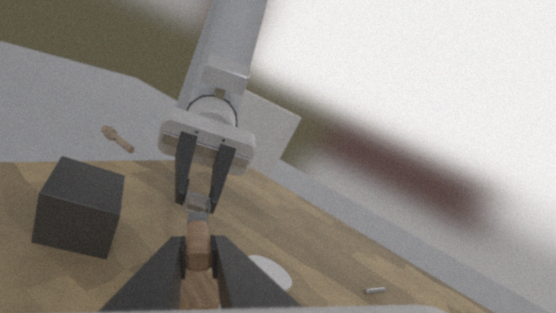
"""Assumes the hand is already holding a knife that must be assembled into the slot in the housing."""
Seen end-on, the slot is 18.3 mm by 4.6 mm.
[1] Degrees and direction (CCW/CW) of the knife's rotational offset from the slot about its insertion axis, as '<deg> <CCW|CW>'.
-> 18 CCW

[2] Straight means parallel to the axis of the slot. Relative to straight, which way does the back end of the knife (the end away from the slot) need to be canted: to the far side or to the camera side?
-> Far side

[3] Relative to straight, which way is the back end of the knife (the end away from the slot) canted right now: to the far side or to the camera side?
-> Camera side

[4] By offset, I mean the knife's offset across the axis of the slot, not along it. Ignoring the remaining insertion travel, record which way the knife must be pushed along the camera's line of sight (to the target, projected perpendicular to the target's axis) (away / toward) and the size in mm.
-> Away, 1.9 mm

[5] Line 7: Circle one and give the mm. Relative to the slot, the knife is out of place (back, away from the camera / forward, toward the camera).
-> Forward, toward the camera, 1.9 mm
